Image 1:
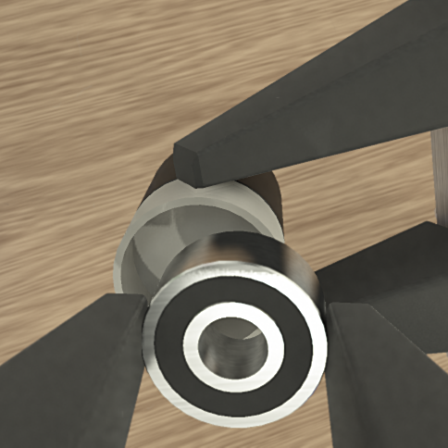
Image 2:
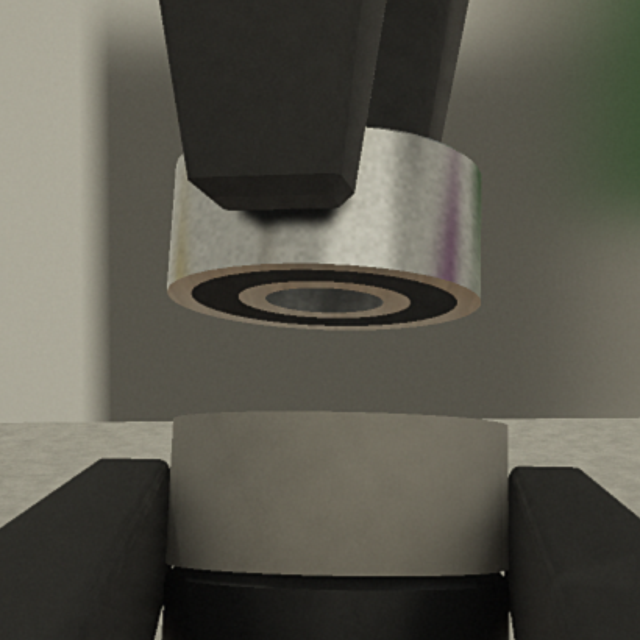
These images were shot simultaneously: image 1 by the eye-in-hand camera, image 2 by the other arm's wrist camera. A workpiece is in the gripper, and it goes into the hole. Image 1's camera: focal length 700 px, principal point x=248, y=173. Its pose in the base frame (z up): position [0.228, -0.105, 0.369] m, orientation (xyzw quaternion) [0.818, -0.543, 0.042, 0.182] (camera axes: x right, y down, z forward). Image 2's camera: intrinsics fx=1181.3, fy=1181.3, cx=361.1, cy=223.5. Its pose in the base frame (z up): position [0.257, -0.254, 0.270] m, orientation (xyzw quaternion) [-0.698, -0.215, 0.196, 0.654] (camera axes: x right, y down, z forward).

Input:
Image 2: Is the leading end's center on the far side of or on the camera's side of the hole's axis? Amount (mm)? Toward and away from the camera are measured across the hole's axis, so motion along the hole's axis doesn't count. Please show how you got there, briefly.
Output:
Image 2: leading end at x=324, y=300, hole at x=340, y=423
Image 1: leading end at x=240, y=310, hole at x=199, y=279
Let g be the gap along the axis, d the offset away from image 2's camera, and s the offset to the right in image 2
s ≈ -2.0 mm
In image 2 it looks 12.2 mm out along the axis: 1.0 g - 0.06 d = 12.2
In image 1 it looks 8.5 mm across the axis (right is positive): -0.93 d - 0.37 s = 8.5
Solving: g = 11.7 mm, d = -8.3 mm
So: 8.3 mm to the camera's side
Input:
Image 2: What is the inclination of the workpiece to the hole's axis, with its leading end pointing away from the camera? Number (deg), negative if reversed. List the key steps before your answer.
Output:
Leading end at x=324, y=300
10 mm back along its center line: x=328, y=206
If it were straight, that would be at x=327, y=205
The difference has a component of 1.1 px away from the camera
At about 2.31 px/mm, that's 1.1 / 2.31 = 0.5 mm
Its rear end leans asin(0.5 / 10) = 3° that way, so its leading end points towards the camera
So: -3
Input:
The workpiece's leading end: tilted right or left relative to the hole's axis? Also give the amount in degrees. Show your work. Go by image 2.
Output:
Leading end at x=324, y=300
10 mm back along its center line: x=328, y=206
If it were straight, that would be at x=327, y=205
The difference has a component of 1.1 px right
At about 9.67 px/mm, that's 1.1 / 9.67 = 0.1 mm
Its rear end leans asin(0.1 / 10) = 1° that way, so its leading end points left
So: 1° left
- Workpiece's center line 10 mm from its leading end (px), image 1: x=235, y=338
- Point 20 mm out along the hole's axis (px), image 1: x=189, y=329
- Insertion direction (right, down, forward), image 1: [0.02, -0.29, 0.96]
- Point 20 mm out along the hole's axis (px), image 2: x=345, y=239
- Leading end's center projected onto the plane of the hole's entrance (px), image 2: x=321, y=417
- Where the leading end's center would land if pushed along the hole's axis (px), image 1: x=242, y=282
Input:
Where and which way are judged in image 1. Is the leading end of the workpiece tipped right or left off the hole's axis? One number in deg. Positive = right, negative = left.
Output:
3
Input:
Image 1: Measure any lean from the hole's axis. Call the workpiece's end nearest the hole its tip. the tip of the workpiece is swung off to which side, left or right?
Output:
right
